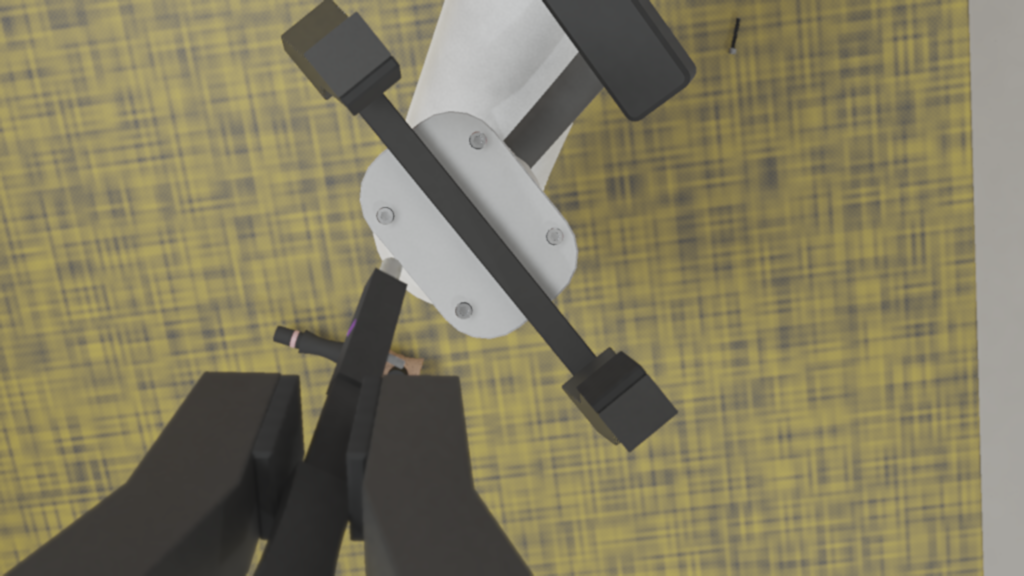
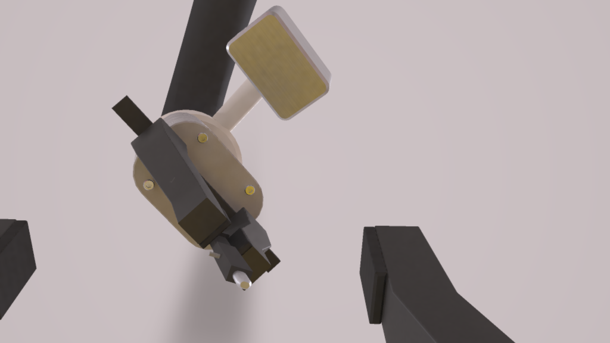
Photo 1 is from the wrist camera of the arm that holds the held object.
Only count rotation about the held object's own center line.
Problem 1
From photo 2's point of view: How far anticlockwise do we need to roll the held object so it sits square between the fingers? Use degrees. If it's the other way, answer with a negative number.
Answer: -28
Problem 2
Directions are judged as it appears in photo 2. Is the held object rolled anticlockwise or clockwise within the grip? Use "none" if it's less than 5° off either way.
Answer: Anticlockwise
